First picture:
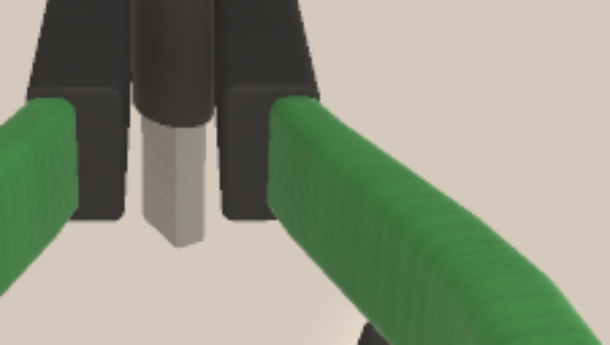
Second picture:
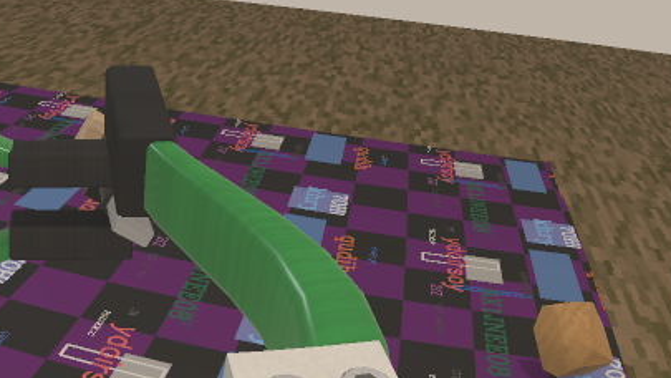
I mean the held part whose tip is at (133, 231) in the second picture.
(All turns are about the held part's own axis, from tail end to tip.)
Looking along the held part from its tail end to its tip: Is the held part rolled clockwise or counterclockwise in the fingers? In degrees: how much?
Counterclockwise, 29.6°
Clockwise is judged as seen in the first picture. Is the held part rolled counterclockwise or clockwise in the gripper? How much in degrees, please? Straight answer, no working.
Counterclockwise, 29.6°
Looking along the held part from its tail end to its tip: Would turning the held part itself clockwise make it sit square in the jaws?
Yes
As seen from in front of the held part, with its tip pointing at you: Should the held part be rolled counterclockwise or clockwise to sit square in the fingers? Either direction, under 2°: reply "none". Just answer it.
Counterclockwise
